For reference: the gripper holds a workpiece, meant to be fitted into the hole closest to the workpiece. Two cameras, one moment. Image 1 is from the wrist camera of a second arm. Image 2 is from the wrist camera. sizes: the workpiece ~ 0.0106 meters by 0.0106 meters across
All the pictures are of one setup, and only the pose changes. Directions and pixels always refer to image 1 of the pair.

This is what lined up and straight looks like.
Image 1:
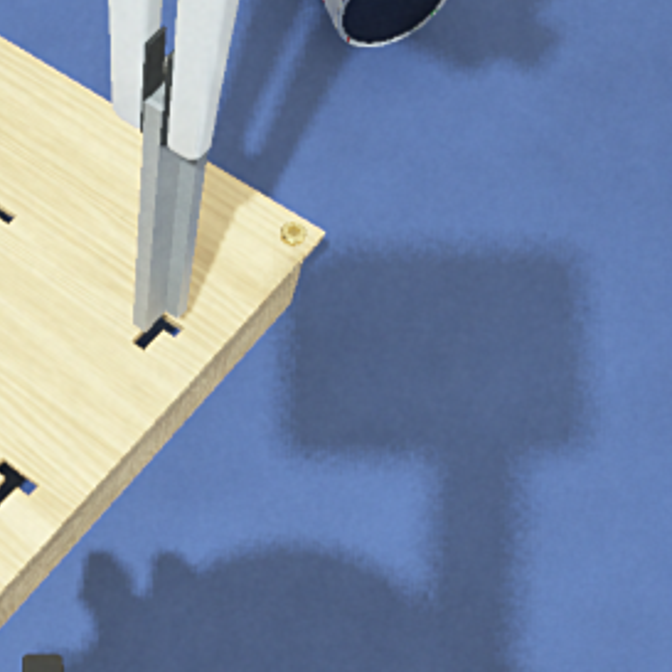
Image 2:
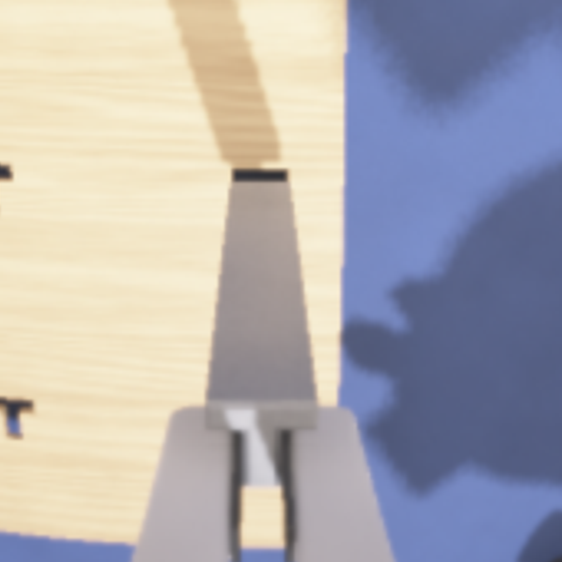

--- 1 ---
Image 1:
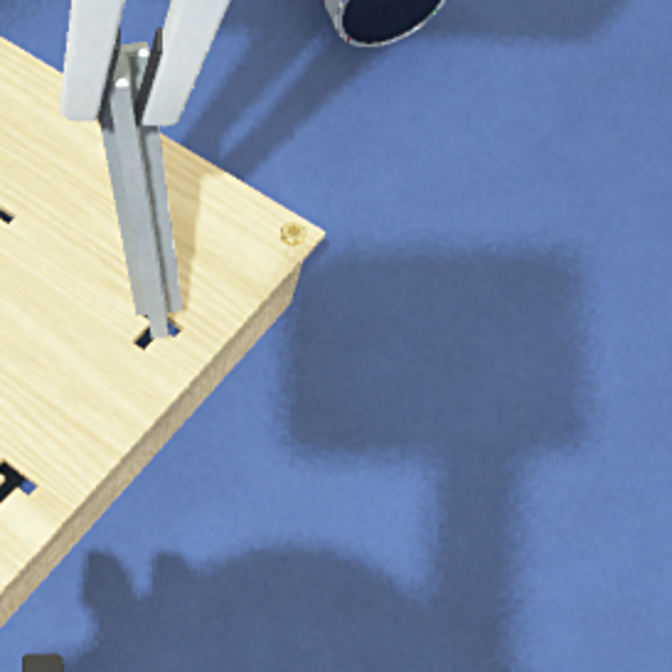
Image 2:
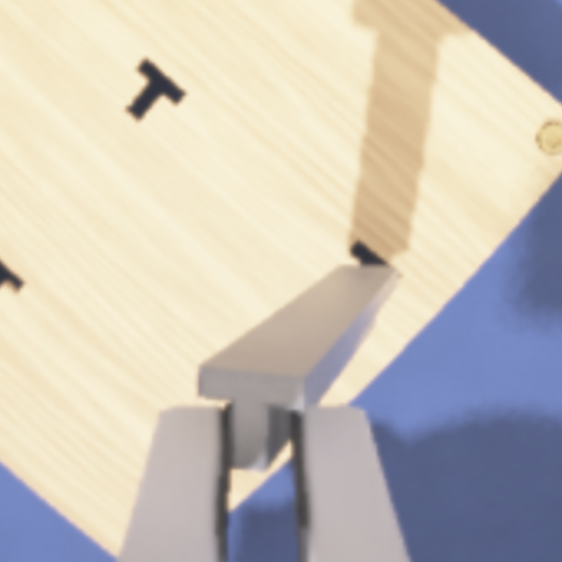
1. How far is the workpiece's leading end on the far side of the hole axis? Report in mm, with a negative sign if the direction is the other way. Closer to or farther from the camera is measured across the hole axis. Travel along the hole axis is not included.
-1.1
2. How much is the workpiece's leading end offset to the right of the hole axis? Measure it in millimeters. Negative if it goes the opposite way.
1.6
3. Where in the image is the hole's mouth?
(152, 330)

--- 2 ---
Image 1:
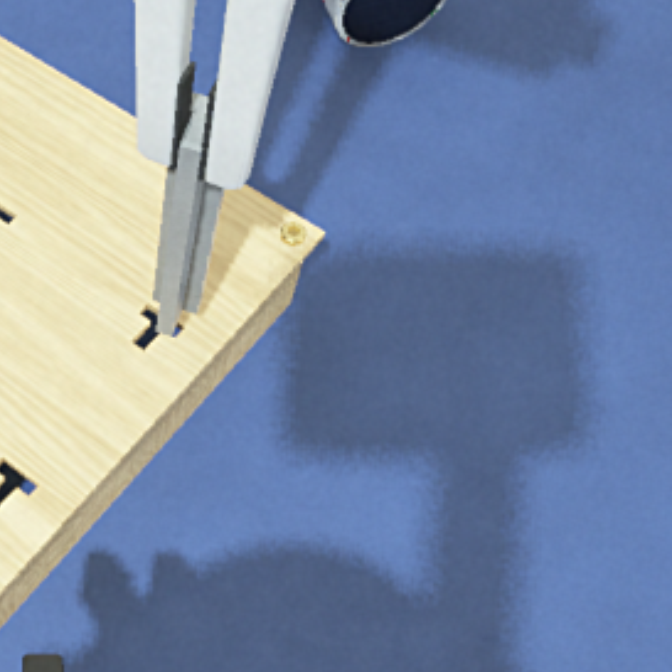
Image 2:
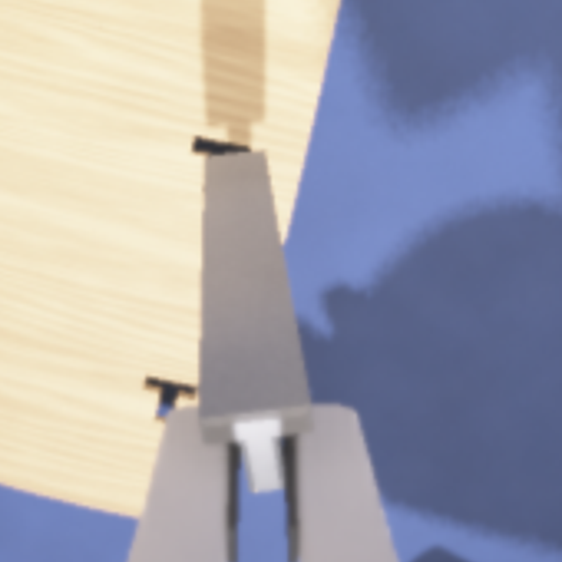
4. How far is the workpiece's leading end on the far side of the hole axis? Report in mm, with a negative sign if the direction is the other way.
-1.1
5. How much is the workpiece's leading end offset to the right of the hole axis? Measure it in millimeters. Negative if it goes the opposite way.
4.1
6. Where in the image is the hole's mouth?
(152, 330)
